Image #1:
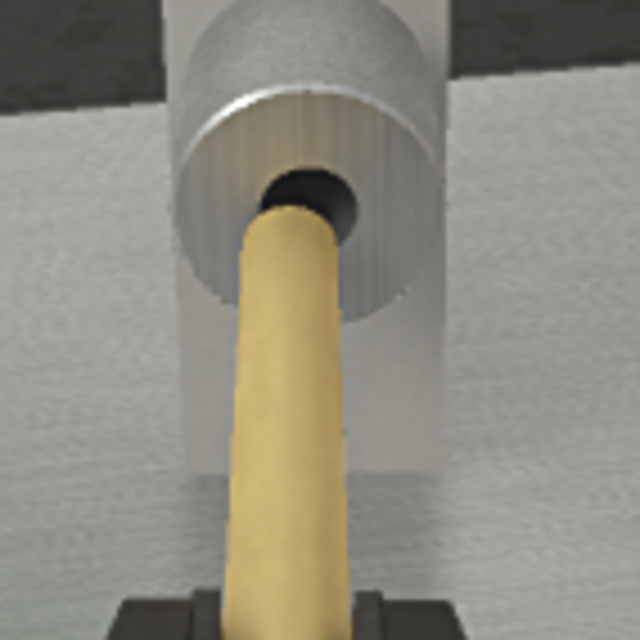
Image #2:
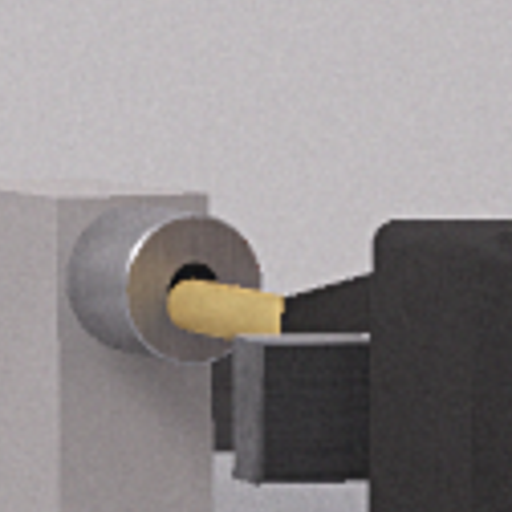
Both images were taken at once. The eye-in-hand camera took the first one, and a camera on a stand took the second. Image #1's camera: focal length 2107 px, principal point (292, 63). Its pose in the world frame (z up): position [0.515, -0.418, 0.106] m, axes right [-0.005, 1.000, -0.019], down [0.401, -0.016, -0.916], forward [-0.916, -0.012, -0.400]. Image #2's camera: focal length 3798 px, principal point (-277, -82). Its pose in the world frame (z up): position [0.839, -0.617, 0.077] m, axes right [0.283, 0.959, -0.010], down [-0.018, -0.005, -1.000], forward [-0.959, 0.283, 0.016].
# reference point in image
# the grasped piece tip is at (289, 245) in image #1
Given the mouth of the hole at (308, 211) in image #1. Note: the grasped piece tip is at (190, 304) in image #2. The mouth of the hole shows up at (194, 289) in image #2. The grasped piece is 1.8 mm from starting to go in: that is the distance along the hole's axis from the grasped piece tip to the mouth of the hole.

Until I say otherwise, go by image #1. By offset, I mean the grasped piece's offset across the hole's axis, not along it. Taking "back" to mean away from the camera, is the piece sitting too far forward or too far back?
too far back
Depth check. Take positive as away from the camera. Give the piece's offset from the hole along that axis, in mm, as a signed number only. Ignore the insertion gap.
+2
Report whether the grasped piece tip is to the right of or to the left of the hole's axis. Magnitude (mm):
1 mm left
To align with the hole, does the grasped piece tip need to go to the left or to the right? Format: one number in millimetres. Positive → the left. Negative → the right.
-1
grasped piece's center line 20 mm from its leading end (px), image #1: (288, 400)
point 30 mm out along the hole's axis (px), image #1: (311, 451)
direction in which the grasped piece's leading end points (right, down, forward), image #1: [0.00, -0.40, 0.92]
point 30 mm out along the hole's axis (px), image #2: (293, 307)
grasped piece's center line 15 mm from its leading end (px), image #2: (238, 314)
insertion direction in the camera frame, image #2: [-0.29, 0.02, 0.96]
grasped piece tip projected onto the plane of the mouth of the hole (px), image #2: (184, 303)
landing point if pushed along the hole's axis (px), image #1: (289, 234)
